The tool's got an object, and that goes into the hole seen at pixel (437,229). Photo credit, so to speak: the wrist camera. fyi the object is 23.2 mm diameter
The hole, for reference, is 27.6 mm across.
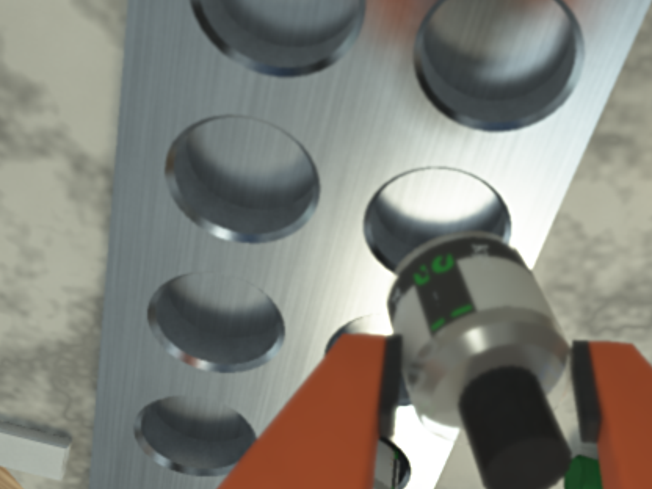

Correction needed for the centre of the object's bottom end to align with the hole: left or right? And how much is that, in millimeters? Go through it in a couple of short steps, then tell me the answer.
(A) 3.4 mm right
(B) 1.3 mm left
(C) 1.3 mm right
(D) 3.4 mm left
Leading end at (454, 283), hole at (437, 229)
Gap along the axis ≈ 32.8 mm
Pushed straight in, it lands at (456, 170)
Its miss has a component of 17.1 px right
Scale that way ≈ 5.08 px/mm
Offset = 17.1 / 5.08 = 3.4 mm
Final answer: D
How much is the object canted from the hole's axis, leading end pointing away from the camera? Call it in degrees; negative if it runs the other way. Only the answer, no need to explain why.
1
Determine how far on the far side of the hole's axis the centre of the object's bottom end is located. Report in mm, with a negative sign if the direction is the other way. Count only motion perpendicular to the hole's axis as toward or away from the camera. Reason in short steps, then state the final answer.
Leading end at (454, 283), hole at (437, 229)
Gap along the axis ≈ 32.8 mm
Pushed straight in, it lands at (456, 170)
Its miss has a component of 59.9 px toward the camera
Scale that way ≈ 4.16 px/mm
Offset = 59.9 / 4.16 = 14.4 mm
Final answer: -14.4
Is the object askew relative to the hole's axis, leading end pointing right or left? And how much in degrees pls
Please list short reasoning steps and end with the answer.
Leading end at (454, 283)
30 mm back along its center line: (512, 430)
If it were straight, that would be at (452, 437)
The difference has a component of 60.2 px right
At about 7.78 px/mm, that's 60.2 / 7.78 = 7.7 mm
Its rear end leans asin(7.7 / 30) = 15° that way, so its leading end points left
Final answer: Left, 15°
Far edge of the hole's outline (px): (436, 281)
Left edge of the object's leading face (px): (395, 291)
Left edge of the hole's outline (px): (369, 227)
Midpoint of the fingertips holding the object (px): (486, 347)
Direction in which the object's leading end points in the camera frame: [-0.24, -0.52, 0.82]
